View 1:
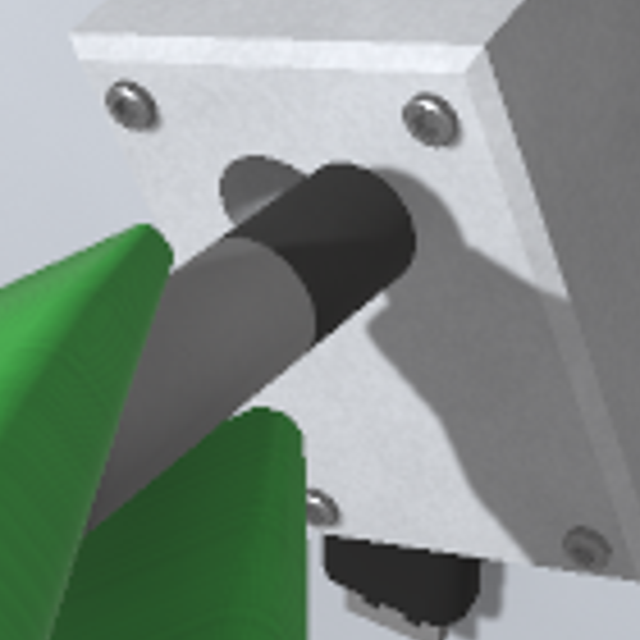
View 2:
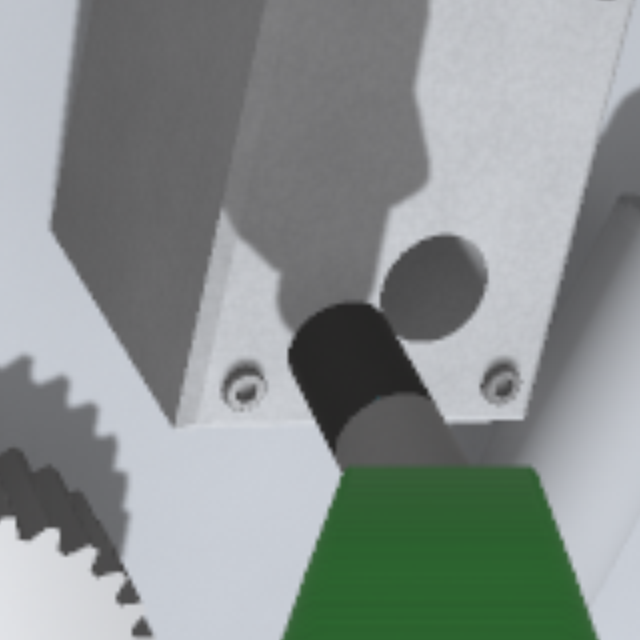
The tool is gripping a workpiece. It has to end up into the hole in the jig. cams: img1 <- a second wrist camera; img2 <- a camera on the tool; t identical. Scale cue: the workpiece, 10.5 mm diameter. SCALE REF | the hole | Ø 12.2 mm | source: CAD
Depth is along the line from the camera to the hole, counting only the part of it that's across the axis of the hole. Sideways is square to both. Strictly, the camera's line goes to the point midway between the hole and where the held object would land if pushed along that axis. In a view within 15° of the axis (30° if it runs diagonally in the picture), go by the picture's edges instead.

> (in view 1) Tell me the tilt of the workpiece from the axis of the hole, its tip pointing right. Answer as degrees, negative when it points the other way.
8

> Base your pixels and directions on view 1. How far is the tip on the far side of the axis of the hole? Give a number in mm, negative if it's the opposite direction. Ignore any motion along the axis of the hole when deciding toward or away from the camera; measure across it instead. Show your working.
View 1: tip at (361, 221), hole at (283, 215)
View 2: tip at (337, 342), hole at (434, 289)
Let g be the gap along the axis, d the offset away from view 1's camera, and s the offset to the right in view 1
s ≈ 4.9 mm
In view 1 it looks -3.6 mm out along the axis: 0.79 g + 0.61 d - 0.01 s = -3.6
In view 2 it looks -10.3 mm across the axis (right is positive): 0.98 d + 0.21 s = -10.3
Solving: g = 4.4 mm, d = -11.6 mm
Answer: -11.6

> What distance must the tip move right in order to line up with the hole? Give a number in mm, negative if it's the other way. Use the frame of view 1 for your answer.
-4.9

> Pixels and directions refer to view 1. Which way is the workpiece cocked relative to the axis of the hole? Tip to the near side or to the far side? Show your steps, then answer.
If it were straight, the workpiece would be seen about 51° from end-on
It's seen about 44° from end-on
Its rear end leans 51 - 44 = 7° to the near side, so its tip points to the far side
Answer: far side
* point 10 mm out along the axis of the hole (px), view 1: (216, 290)
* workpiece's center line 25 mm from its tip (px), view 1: (157, 376)
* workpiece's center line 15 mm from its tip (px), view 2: (393, 447)
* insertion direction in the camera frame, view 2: [-0.44, -0.32, 0.84]
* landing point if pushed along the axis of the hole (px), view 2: (319, 320)
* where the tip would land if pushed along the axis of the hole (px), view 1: (389, 188)

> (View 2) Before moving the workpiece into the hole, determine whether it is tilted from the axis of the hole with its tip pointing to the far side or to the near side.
near side

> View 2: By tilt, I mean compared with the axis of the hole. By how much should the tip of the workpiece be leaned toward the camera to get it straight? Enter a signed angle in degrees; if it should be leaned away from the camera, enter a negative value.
-7°
